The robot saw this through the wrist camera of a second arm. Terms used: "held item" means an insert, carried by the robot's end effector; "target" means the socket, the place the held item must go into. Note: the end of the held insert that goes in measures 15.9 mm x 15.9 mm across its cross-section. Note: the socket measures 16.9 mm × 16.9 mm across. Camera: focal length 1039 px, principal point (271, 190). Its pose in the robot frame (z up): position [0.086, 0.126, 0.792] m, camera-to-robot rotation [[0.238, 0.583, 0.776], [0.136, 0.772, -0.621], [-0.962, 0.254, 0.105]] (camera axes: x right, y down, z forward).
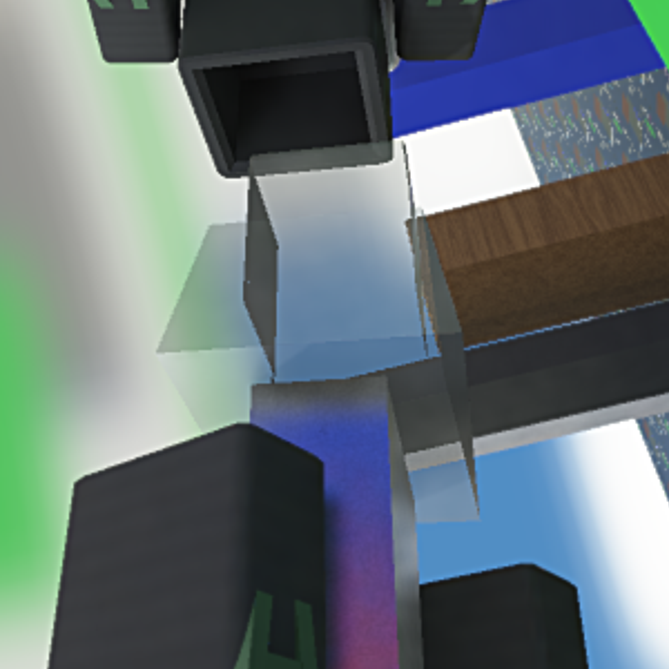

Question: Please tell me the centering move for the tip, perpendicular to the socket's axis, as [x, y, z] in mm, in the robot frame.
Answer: [0.1, -0.9, 5.2]
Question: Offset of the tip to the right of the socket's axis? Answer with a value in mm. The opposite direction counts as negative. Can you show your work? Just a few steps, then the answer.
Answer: Tip at (337, 191), socket at (290, 116)
Gap along the axis ≈ 11.6 mm
Pushed straight in, it lands at (336, 109)
Its miss has a component of 45.6 px right
Scale that way ≈ 8.78 px/mm
Offset = 45.6 / 8.78 = 5.2 mm
Answer: +5.2
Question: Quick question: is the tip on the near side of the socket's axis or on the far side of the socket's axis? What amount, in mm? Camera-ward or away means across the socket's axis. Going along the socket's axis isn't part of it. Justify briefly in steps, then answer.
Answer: Tip at (337, 191), socket at (290, 116)
Gap along the axis ≈ 11.6 mm
Pushed straight in, it lands at (336, 109)
Its miss has a component of 6.6 px to the near side
Scale that way ≈ 5.75 px/mm
Offset = 6.6 / 5.75 = 1.1 mm
Answer: Near side, 1.1 mm
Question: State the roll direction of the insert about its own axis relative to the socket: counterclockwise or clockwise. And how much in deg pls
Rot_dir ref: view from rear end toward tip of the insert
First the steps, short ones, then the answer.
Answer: Across its tip, its midline runs from (268, 197) to (408, 184)
Matched to the socket, that would run from (268, 197) to (408, 184)
So it's rolled about 0°
Answer: 0 degrees
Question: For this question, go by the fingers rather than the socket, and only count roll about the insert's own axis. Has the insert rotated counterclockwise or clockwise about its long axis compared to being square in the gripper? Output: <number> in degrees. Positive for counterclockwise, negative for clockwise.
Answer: -30
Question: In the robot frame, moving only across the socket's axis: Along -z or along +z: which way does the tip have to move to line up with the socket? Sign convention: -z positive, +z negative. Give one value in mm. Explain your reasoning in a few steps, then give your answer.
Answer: Move right ≈ -5.2 mm, along [0.21, 0.16, -0.96]
Move to the far side ≈ 1.2 mm, along [0.98, -0.03, 0.20]
z: -5.2 × -0.96 + 1.2 × 0.2 = 5.2 mm
Answer: -5.2
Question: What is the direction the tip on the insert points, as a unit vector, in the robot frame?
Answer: [0.00, -0.99, -0.17]
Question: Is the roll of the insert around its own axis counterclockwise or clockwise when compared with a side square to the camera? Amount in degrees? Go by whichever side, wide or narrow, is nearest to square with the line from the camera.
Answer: Counterclockwise, 7 degrees
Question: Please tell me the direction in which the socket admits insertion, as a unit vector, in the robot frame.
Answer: [0.00, -0.99, -0.17]
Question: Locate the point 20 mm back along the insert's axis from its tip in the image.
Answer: (340, 359)
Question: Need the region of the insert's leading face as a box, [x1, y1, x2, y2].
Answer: [254, 139, 414, 236]
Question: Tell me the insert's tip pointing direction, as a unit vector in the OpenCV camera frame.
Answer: [0.03, -0.80, 0.60]
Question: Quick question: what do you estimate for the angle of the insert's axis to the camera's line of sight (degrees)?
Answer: 53 degrees
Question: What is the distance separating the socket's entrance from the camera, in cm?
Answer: 11.9 cm
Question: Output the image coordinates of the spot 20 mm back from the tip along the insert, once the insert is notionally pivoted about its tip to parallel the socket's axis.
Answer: (340, 359)
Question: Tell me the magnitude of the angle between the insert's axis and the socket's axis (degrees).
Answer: 0 degrees
